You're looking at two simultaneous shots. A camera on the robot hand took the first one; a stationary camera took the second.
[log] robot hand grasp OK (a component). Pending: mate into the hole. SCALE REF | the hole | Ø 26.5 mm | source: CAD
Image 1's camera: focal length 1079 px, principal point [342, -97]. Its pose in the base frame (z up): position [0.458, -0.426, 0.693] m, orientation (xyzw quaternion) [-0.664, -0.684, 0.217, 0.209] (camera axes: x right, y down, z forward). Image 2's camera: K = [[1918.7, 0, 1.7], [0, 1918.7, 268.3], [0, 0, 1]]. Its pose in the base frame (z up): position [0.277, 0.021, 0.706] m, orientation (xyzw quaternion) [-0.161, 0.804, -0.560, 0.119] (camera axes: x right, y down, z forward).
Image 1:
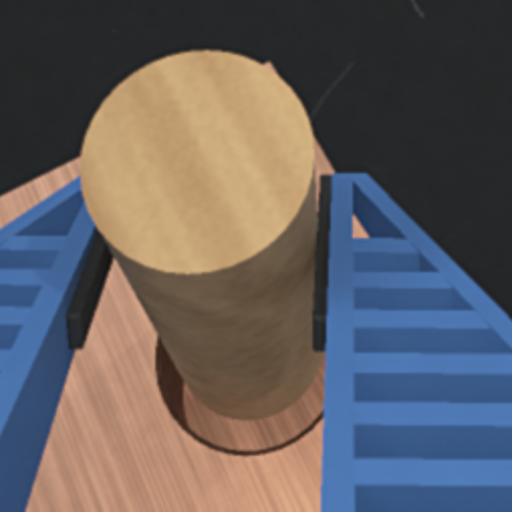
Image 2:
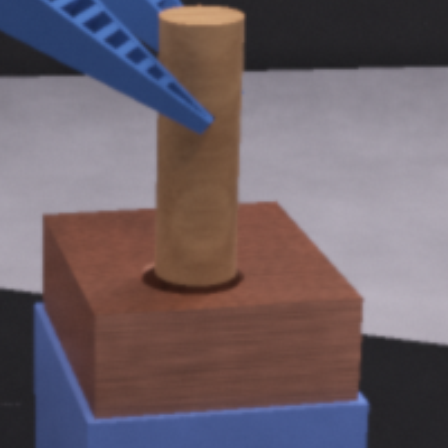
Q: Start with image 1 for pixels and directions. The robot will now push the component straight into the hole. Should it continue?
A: Yes. It's lined up and straight, so slide it straight in.
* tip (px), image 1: [250, 339]
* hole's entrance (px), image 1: [251, 349]
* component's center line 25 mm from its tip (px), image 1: [236, 290]
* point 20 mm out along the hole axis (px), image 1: [240, 313]
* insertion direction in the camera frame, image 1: [0.00, 0.57, 0.82]
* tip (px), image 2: [195, 271]
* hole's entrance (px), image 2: [191, 276]
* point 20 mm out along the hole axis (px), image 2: [192, 205]
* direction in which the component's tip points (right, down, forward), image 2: [0.01, 0.94, 0.35]
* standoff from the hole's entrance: 1.5 mm
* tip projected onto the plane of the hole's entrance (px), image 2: [195, 276]
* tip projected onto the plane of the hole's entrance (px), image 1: [251, 341]
